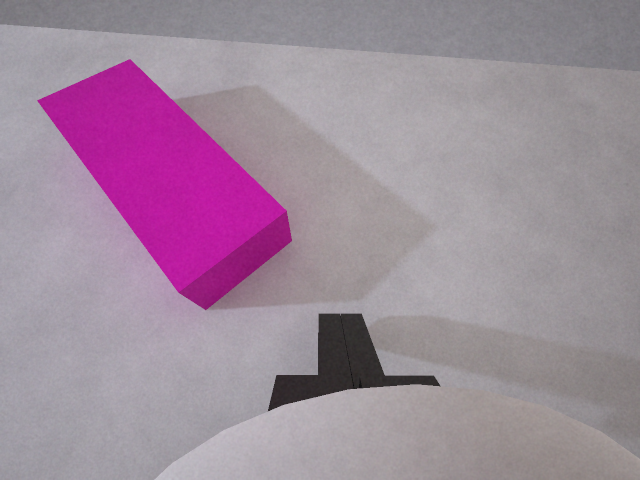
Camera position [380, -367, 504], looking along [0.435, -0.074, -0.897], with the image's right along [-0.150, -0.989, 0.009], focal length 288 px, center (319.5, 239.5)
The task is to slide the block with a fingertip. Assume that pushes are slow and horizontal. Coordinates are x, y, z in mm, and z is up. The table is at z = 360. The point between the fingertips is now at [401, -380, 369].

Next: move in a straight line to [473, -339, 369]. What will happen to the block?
It slides, and turns counterclockwise by about 5° (seen from above).

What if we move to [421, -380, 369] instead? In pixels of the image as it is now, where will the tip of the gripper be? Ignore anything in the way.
[332, 284]

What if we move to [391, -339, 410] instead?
[219, 356]
